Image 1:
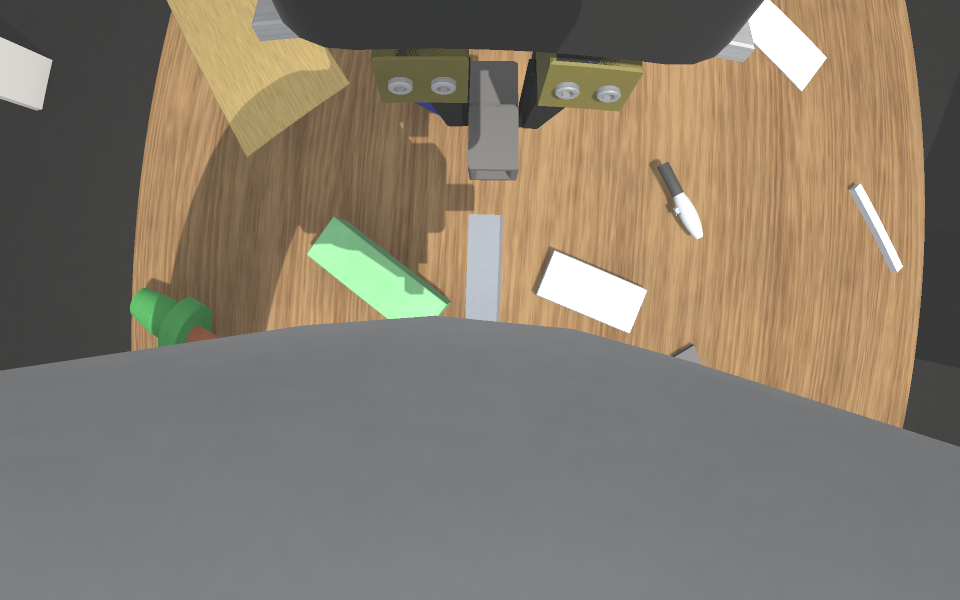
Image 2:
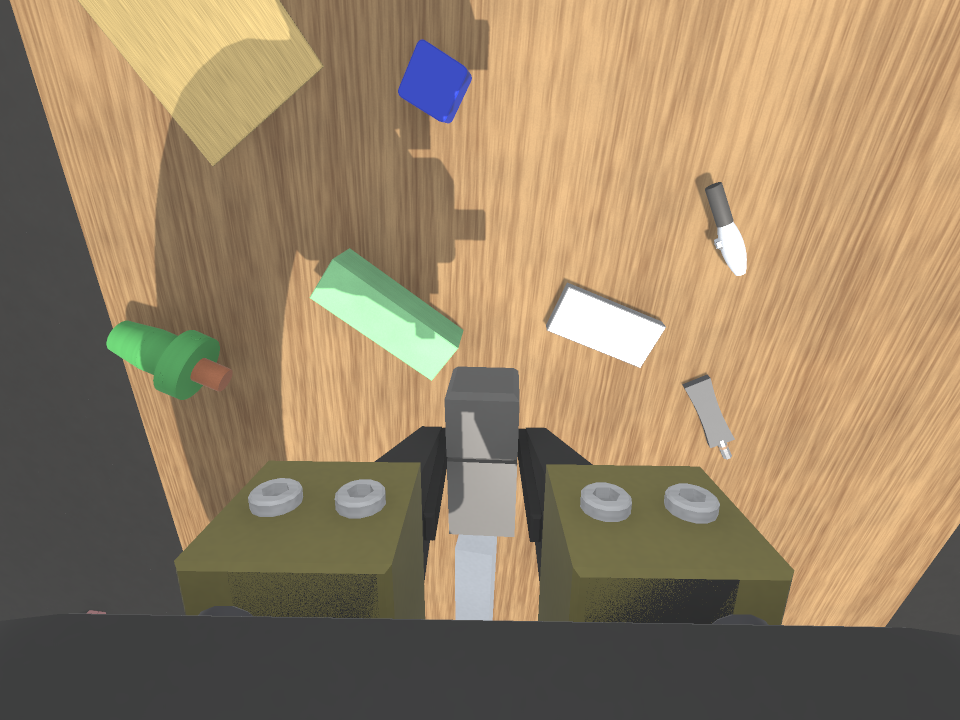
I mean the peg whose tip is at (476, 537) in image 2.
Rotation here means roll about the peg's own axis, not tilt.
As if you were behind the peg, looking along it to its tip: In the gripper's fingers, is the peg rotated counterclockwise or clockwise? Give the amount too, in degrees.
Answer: Counterclockwise, 7°
